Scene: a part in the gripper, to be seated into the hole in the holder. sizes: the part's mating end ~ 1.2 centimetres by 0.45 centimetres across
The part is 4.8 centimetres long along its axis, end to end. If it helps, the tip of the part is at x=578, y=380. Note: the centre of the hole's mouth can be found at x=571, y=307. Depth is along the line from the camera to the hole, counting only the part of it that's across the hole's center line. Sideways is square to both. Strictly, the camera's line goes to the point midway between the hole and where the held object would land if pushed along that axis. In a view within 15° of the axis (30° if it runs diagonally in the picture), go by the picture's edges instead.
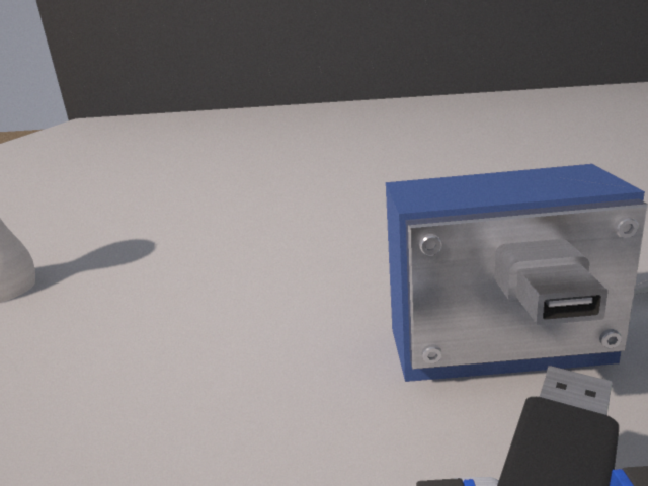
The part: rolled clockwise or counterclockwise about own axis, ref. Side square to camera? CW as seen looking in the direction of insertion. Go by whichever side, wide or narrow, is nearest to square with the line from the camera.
counterclockwise
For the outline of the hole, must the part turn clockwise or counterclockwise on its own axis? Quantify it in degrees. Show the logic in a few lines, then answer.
Across its leading end, its midline runs from x=547, y=373 to x=610, y=389
Matched to the hole, that would run from x=547, y=373 to x=610, y=388
So it's rolled about 1° clockwise
Answer: counterclockwise, 1°
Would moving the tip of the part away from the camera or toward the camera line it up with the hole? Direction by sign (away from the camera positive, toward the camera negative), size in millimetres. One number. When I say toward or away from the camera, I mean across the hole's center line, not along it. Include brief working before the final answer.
Leading end at x=578, y=380, hole at x=571, y=307
Gap along the axis ≈ 14.4 mm
Pushed straight in, it lands at x=550, y=342
Its miss has a component of 17.4 px away from the camera
Scale that way ≈ 3.64 px/mm
Offset = 17.4 / 3.64 = 4.8 mm
Answer: -4.8
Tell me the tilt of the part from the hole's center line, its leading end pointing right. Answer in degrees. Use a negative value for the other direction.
26
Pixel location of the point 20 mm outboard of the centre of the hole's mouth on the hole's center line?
x=617, y=359
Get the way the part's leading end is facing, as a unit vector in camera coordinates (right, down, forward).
[0.49, -0.42, 0.76]
